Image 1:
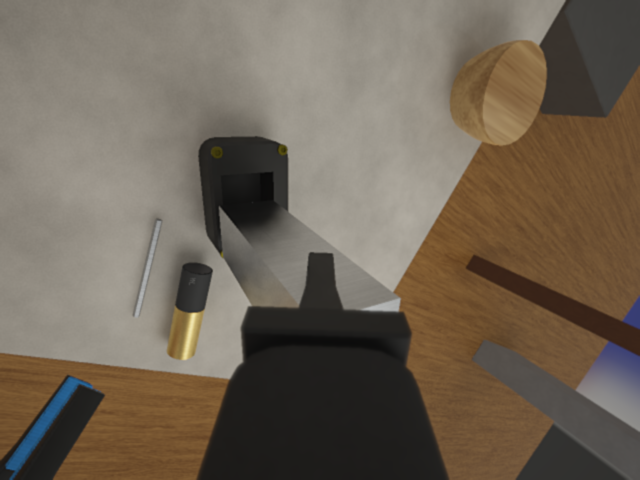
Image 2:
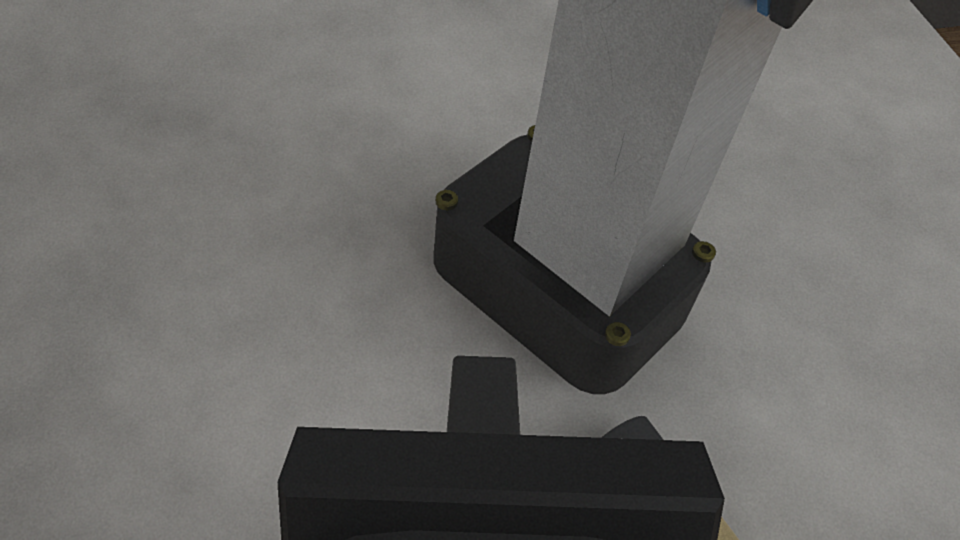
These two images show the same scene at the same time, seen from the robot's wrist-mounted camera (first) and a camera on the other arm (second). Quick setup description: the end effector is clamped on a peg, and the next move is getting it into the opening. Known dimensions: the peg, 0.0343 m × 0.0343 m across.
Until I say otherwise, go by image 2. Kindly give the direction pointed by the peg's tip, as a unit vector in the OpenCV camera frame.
[-0.08, 0.58, 0.81]

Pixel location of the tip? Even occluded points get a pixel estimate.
(600, 243)

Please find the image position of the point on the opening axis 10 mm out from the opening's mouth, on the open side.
(570, 206)

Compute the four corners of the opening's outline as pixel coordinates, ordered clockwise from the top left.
(482, 225), (557, 168), (645, 231), (572, 295)

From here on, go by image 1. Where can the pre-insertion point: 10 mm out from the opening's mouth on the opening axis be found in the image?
(254, 204)

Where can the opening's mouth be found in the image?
(249, 199)

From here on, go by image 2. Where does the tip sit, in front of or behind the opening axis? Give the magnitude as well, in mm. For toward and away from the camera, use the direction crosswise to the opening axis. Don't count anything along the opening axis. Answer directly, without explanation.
in front, 11.9 mm

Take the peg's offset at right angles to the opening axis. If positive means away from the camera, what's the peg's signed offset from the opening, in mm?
-11.9 mm

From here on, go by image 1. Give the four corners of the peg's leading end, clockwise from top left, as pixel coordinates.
(218, 205), (273, 200), (273, 248), (223, 257)

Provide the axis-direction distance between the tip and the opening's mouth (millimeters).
11.7 mm

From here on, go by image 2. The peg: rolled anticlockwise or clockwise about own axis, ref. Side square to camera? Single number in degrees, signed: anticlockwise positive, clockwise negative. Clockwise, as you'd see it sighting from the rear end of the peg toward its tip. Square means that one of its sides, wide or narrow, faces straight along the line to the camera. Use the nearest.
-25

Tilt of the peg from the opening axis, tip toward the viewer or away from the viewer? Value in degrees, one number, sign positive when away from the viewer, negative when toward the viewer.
2

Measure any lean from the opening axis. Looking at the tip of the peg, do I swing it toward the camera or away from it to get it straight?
Toward

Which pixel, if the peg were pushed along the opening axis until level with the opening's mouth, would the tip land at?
(592, 268)

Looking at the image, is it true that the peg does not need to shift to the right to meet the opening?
Yes

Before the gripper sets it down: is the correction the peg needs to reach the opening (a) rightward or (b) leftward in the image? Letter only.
b

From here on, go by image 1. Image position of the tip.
(248, 228)

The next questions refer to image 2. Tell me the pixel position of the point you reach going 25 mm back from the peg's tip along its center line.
(618, 184)

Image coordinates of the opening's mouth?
(564, 228)

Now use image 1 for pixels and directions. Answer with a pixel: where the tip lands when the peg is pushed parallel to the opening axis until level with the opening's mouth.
(242, 222)
